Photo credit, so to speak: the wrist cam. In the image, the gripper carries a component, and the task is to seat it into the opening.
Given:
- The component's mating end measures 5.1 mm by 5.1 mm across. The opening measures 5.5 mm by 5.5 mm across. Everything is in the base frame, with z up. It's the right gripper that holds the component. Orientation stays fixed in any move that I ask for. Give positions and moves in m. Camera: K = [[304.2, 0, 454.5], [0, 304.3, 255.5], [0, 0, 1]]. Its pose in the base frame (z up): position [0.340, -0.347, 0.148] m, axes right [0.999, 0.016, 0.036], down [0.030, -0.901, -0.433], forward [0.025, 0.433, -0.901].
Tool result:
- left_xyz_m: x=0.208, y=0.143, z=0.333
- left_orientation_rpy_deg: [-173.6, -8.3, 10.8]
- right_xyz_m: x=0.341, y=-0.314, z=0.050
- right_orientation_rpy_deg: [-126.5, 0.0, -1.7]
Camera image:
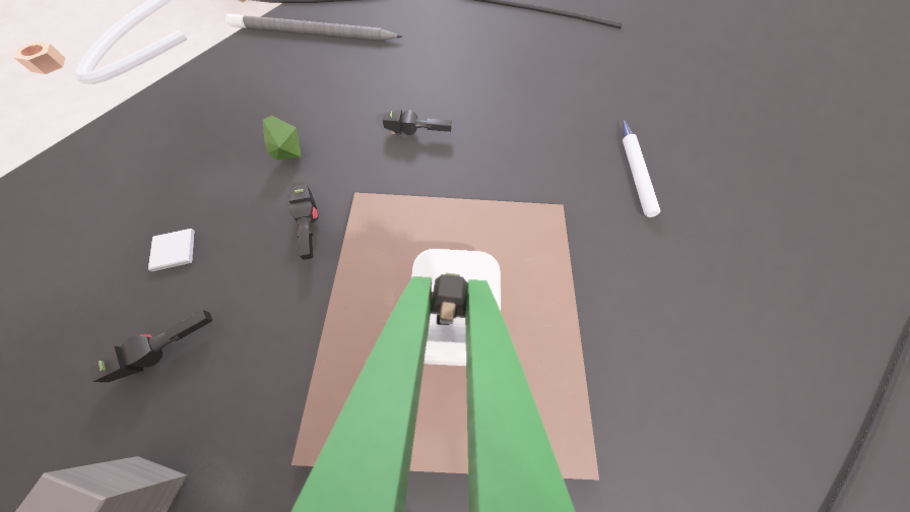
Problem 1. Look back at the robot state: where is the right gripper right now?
x=0.341, y=-0.314, z=0.050
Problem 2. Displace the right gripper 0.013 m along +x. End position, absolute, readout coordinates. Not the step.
x=0.354, y=-0.314, z=0.050
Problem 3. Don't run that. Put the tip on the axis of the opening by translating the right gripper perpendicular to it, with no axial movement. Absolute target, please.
x=0.339, y=-0.313, z=0.050
